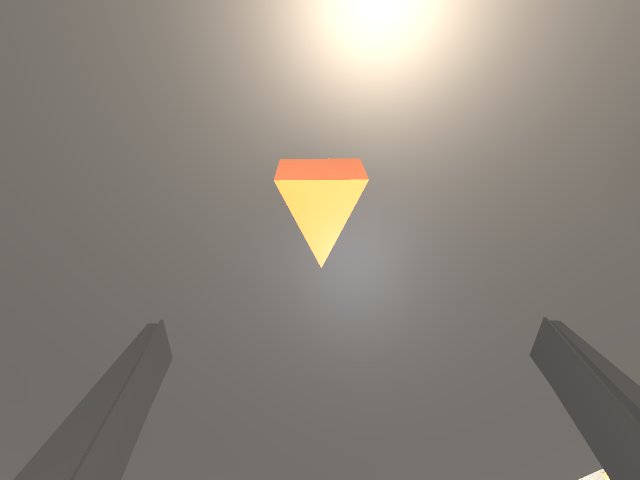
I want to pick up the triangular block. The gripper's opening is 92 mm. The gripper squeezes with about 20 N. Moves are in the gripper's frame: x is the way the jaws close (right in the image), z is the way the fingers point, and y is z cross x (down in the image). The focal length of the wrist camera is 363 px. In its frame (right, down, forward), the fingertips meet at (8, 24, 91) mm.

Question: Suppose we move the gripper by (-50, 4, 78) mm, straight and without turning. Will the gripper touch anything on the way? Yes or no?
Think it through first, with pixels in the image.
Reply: Path of the gripper's tip: (353, 337) to (223, 221)
Height above the table: 97 mm to 19 mm
After 79 mm, a finger hits the triangular block at (347, 217).
Answer: Yes

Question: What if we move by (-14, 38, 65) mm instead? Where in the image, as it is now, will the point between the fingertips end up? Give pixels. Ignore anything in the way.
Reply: (304, 300)

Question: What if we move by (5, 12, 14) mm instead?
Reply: (364, 335)

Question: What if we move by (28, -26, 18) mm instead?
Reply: (459, 213)

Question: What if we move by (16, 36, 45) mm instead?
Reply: (378, 326)

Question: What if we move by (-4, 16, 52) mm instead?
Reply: (329, 275)

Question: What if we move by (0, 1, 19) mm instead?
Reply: (347, 295)
